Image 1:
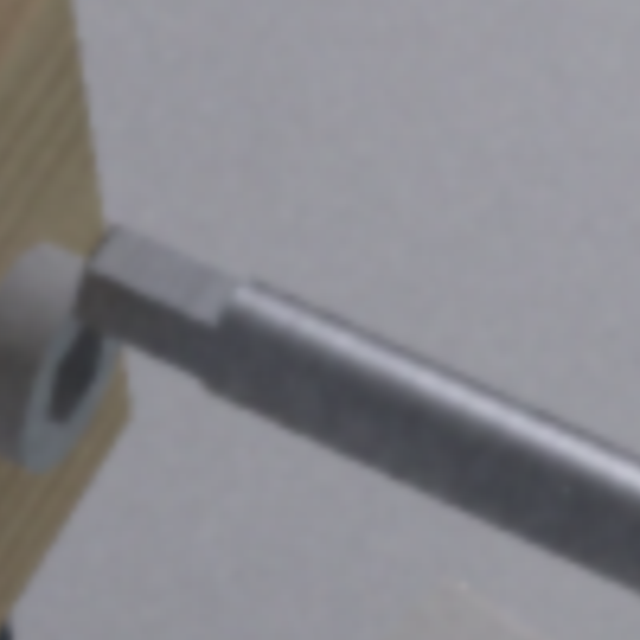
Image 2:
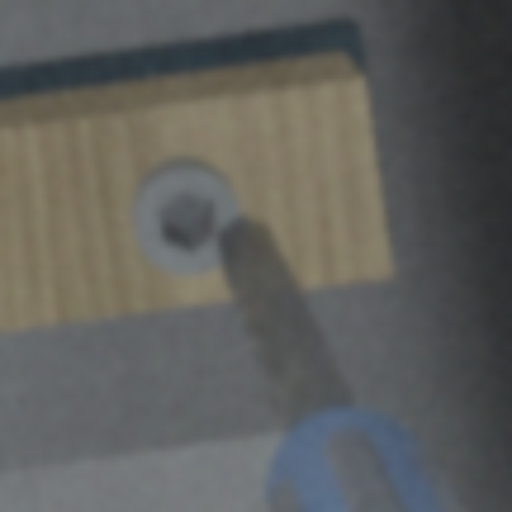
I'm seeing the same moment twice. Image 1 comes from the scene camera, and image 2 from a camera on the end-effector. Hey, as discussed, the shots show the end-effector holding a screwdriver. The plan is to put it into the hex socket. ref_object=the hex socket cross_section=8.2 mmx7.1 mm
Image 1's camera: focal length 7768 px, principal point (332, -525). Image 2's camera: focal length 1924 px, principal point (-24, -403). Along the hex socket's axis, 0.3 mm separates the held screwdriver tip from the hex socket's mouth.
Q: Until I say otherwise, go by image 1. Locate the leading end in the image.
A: (99, 273)
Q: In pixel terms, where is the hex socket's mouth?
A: (76, 372)
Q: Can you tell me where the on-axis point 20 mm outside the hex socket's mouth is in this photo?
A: (348, 488)
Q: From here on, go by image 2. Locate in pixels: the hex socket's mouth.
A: (187, 222)
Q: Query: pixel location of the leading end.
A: (244, 243)
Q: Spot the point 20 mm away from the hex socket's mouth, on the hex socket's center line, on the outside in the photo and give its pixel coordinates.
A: (204, 274)
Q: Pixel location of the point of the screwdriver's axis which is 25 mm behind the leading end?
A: (270, 303)
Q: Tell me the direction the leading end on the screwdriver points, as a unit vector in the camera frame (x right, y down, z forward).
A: [0.02, 0.05, 1.00]
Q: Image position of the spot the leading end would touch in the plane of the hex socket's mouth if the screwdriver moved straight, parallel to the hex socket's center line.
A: (244, 242)
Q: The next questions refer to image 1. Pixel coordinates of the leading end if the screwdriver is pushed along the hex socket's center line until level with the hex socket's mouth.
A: (95, 271)
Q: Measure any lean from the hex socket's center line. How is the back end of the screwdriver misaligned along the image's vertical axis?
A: Tilted down
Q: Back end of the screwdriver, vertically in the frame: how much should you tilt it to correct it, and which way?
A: 2°, up
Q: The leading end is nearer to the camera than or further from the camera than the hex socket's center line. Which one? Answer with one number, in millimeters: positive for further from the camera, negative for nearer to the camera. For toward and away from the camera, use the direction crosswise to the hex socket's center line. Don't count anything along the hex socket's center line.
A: -4.4
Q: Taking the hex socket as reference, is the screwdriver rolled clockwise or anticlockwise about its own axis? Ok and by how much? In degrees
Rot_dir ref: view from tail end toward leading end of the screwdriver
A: 3° clockwise
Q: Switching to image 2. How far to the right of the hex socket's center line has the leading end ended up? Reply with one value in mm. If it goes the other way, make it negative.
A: 6.0
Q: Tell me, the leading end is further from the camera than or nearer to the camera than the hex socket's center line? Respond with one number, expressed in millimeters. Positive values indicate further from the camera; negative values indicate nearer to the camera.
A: 4.9
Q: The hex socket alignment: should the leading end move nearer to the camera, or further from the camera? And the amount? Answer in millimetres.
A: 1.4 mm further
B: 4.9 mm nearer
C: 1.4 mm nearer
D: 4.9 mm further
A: B
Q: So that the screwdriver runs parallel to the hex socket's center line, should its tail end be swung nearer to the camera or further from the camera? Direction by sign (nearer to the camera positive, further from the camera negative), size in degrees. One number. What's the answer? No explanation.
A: -2
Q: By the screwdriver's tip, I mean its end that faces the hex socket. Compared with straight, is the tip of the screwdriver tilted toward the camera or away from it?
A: The tip is tilted 2° away from the camera.
